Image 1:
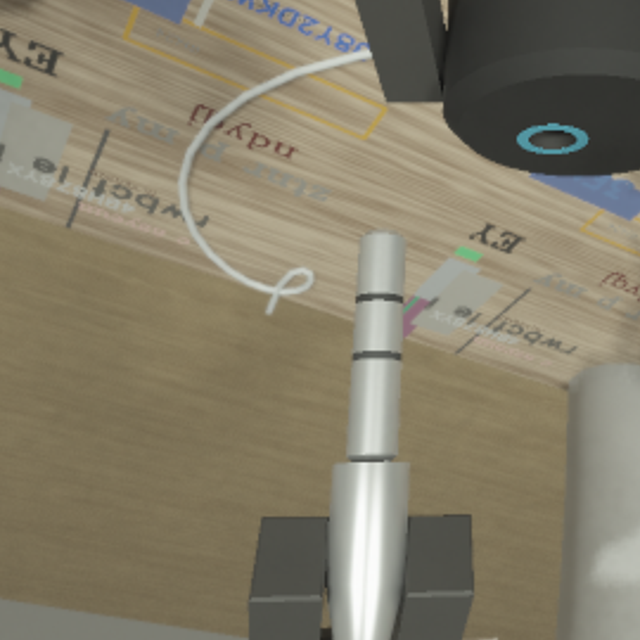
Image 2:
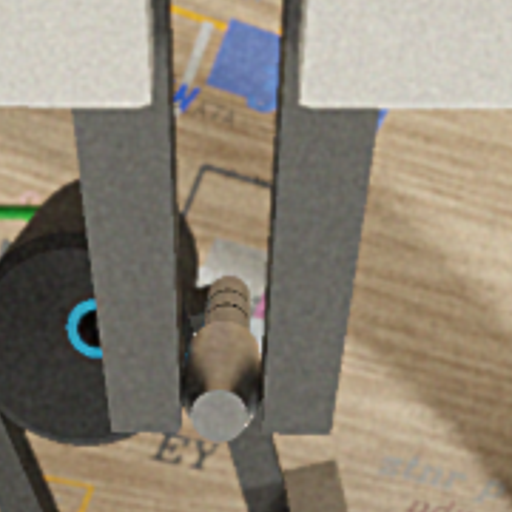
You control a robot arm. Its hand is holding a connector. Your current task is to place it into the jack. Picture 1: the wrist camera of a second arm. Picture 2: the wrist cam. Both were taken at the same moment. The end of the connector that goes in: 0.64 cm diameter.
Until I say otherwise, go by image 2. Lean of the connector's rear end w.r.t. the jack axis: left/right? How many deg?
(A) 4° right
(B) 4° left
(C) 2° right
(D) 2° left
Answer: D

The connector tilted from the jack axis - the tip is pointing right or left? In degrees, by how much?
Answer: Right, 2°

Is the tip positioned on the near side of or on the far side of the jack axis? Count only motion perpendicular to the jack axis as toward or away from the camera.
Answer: Near side
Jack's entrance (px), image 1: (552, 139)
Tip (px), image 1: (383, 233)
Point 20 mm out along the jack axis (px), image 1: (552, 279)
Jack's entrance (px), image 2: (97, 328)
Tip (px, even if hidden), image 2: (229, 294)
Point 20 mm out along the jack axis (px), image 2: (82, 370)
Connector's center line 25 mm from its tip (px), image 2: (225, 345)
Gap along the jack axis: 12.2 mm
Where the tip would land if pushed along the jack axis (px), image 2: (229, 273)
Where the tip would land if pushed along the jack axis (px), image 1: (389, 152)

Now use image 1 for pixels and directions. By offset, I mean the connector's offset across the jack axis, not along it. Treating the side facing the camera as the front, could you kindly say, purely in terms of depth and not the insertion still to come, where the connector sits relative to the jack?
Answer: Behind it
